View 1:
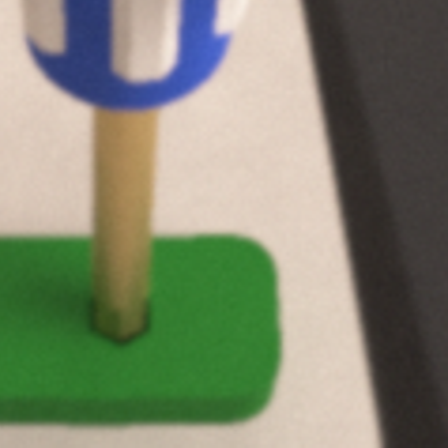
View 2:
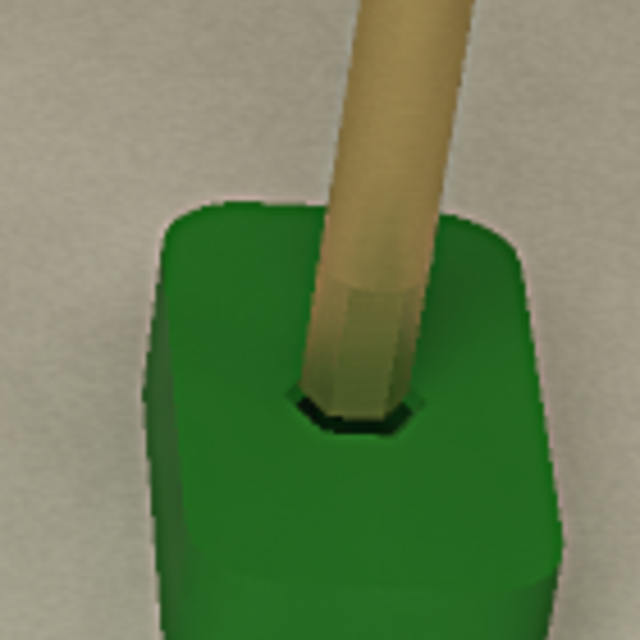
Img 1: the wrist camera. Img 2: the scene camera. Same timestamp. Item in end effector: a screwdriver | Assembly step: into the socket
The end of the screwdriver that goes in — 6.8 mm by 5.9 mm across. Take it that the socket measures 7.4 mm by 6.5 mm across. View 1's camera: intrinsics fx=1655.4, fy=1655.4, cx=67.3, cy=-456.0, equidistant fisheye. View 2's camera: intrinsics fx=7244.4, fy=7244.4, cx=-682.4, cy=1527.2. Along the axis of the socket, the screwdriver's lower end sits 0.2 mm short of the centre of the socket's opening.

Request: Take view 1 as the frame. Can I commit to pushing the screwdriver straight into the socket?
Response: Yes. It's lined up and straight, so slide it straight in.
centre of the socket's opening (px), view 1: (119,316)
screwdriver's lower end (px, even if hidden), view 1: (119,317)
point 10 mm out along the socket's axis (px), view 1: (120,285)
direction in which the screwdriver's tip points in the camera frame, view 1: [0.01, 0.76, 0.65]
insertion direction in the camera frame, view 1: [0.02, 0.76, 0.65]
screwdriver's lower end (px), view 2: (352,396)
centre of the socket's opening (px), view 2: (355,398)
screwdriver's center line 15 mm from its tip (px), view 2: (385,192)
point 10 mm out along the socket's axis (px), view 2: (377,263)
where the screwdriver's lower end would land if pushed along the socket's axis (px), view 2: (352,398)
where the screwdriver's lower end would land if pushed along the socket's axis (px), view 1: (119,317)
